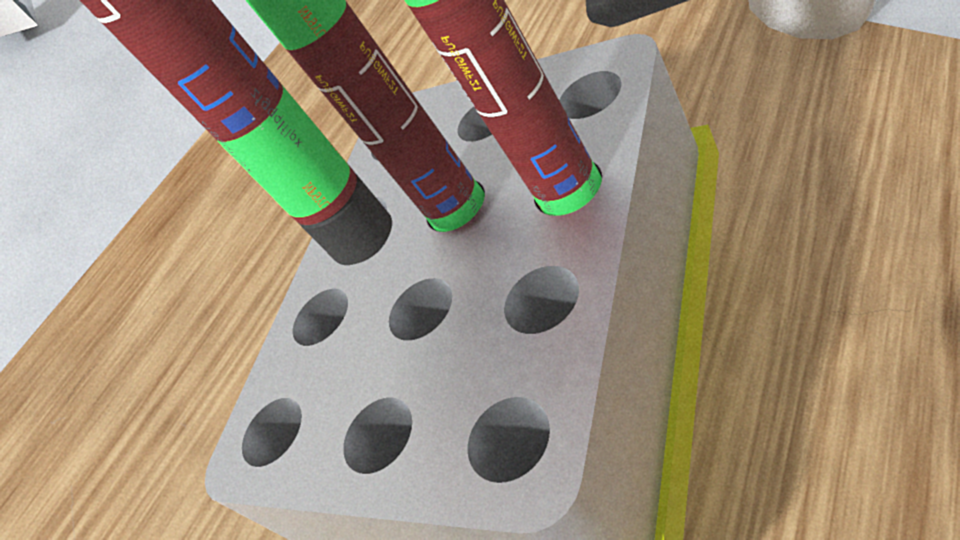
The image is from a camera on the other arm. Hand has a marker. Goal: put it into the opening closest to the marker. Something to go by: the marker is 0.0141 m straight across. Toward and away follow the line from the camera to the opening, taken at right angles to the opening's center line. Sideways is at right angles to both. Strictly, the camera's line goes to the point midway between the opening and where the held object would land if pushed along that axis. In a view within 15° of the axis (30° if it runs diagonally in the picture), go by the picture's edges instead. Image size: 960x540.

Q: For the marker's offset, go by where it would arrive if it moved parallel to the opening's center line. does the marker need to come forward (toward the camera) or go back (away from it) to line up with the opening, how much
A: forward, 5.1 mm

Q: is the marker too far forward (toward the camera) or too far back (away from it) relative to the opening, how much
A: too far back, 5.1 mm

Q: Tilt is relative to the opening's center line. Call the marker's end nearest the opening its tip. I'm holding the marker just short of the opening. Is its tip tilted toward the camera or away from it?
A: Away from the camera.

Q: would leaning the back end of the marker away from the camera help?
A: yes

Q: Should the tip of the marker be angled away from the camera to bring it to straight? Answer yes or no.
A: no
